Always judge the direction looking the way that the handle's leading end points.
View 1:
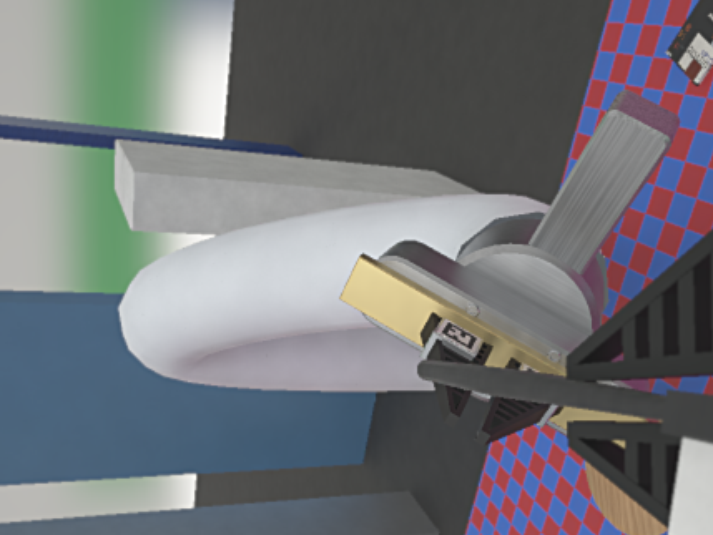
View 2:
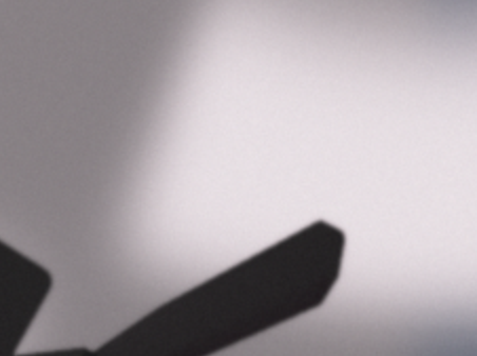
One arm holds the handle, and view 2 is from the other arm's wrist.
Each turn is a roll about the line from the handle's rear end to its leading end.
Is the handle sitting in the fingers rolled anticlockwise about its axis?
no
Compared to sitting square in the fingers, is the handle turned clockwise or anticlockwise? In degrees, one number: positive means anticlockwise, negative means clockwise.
-7
